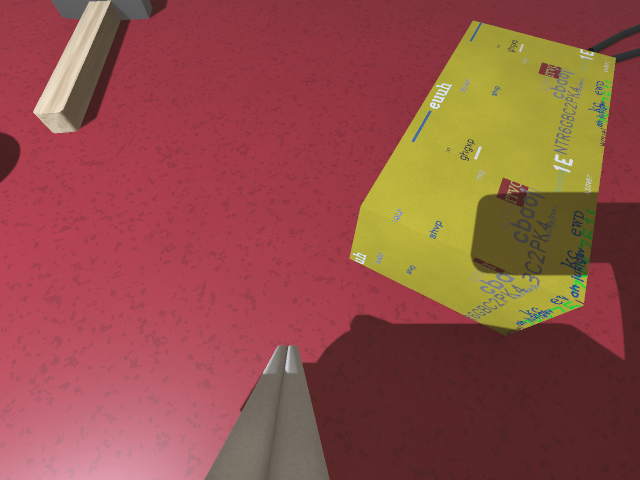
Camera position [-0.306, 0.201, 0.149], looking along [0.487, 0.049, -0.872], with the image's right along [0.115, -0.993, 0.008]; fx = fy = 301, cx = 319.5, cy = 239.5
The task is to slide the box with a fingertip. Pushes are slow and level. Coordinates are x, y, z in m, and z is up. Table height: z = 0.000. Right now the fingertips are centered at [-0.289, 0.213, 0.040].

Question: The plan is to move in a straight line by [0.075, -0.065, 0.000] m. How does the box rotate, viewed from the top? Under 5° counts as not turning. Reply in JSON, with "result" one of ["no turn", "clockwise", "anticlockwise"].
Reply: {"result": "no turn"}
